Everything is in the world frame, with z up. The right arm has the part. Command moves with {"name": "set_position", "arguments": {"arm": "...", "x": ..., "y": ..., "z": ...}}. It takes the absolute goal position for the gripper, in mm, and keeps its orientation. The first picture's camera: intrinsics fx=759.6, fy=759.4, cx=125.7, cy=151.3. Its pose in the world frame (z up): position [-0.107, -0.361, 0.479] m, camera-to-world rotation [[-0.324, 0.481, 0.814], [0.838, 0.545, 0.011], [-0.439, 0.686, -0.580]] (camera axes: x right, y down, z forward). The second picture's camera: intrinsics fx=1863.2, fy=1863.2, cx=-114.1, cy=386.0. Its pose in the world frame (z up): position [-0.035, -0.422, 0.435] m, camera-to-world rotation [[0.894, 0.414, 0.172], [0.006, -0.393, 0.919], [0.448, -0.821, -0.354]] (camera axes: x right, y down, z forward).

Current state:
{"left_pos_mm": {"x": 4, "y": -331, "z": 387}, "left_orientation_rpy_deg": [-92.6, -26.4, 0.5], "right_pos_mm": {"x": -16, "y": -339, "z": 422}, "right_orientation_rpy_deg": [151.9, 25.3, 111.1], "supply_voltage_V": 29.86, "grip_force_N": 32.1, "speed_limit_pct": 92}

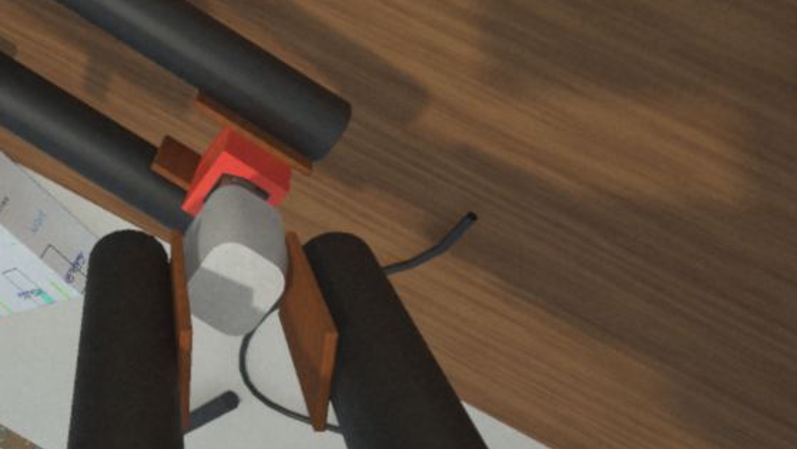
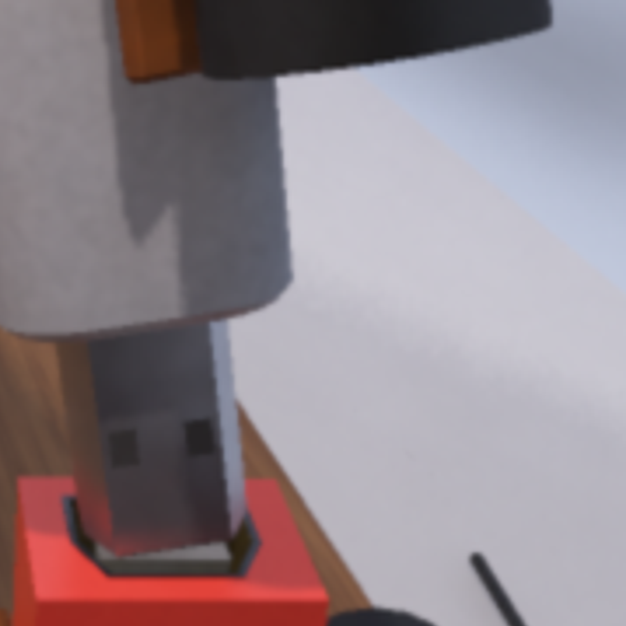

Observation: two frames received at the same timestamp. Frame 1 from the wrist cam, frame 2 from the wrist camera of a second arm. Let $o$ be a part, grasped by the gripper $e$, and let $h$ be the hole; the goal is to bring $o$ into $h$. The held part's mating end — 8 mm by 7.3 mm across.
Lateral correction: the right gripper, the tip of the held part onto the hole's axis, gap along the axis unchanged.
{"name": "set_position", "arguments": {"arm": "right", "x": -16, "y": -339, "z": 422}}
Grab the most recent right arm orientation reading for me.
[151.9, 25.3, 111.1]
